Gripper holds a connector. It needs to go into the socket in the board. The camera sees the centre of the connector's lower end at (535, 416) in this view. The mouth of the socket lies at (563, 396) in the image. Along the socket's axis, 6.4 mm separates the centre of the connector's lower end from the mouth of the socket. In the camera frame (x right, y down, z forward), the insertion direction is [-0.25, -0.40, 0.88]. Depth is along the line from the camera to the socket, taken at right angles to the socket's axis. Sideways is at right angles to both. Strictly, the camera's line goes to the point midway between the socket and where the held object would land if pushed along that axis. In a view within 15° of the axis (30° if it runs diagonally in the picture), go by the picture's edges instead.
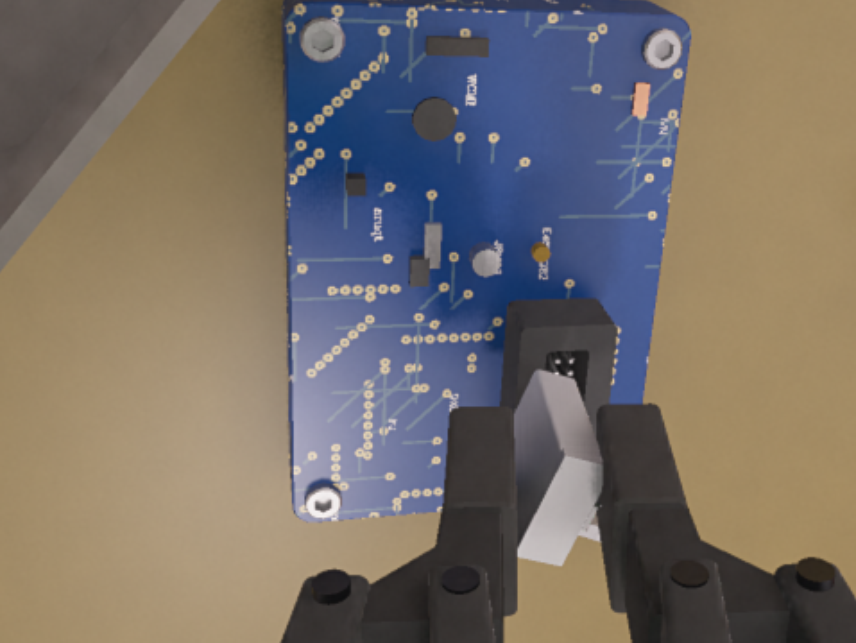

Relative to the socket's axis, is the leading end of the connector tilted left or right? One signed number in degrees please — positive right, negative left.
5
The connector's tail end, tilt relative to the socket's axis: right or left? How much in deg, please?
left, 5 degrees
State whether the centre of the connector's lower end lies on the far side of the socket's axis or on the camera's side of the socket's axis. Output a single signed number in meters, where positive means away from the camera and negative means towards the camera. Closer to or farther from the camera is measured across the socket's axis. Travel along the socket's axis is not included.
-0.0035
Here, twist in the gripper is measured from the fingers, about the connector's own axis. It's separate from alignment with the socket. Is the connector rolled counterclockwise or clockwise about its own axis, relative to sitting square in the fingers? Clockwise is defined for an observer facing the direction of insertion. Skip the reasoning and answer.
clockwise
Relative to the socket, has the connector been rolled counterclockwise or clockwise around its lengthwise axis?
clockwise
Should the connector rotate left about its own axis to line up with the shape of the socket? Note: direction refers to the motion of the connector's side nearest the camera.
yes
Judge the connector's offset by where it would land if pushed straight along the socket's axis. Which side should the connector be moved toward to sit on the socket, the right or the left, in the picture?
right
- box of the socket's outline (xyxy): [538, 349, 589, 442]
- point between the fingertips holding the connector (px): (554, 456)
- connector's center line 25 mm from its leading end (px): (563, 512)
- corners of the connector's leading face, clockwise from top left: (535, 367), (576, 378), (534, 462), (494, 452)
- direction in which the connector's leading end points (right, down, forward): [-0.17, -0.46, 0.87]
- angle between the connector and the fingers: 9 degrees
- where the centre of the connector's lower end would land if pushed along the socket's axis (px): (526, 397)
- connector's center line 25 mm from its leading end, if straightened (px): (575, 502)
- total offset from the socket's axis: 0.0069 m
